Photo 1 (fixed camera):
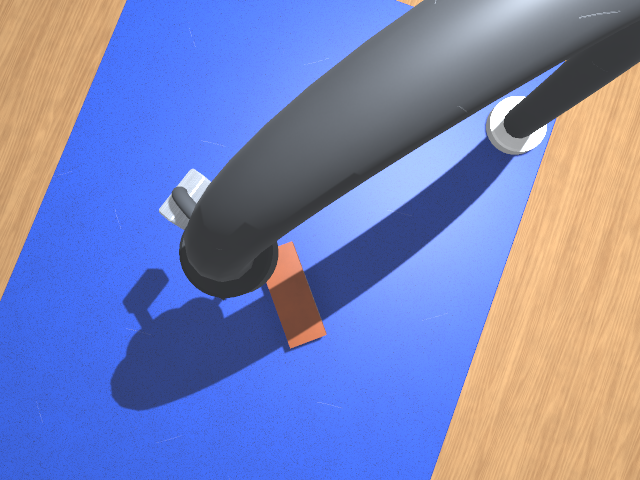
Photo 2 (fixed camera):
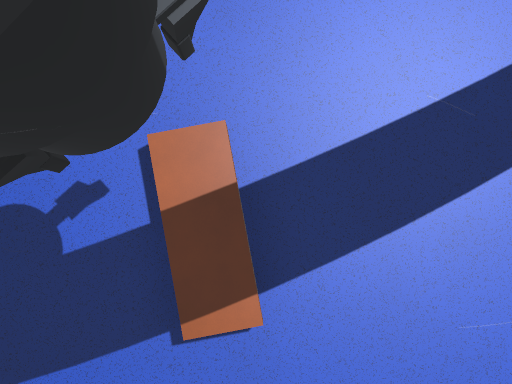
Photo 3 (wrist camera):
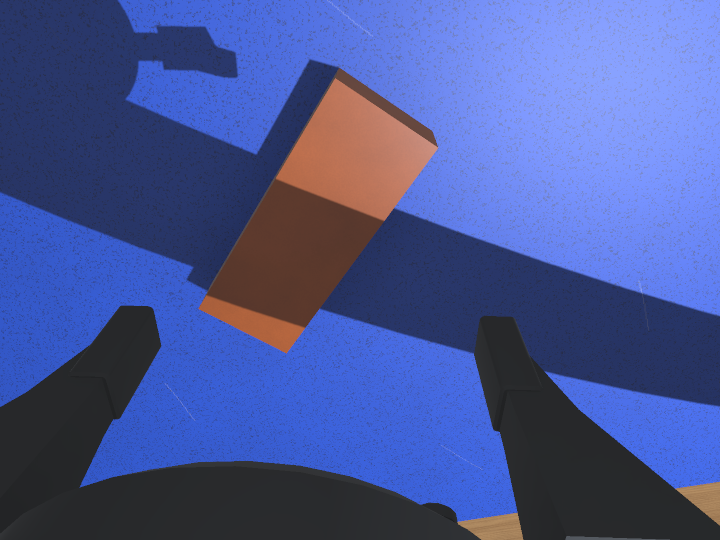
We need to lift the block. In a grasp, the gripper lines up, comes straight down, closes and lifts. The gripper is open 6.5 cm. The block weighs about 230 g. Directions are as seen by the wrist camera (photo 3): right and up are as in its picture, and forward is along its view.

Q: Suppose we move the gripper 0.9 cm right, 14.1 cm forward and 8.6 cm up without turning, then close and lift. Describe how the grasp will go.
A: It slips out as the fingers close.

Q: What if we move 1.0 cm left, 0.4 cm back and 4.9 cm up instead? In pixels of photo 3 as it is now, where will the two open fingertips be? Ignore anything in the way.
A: [100, 80] and [429, 88]

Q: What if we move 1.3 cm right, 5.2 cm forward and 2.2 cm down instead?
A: [268, 378] and [481, 385]

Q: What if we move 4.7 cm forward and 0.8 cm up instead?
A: [220, 281] and [440, 287]
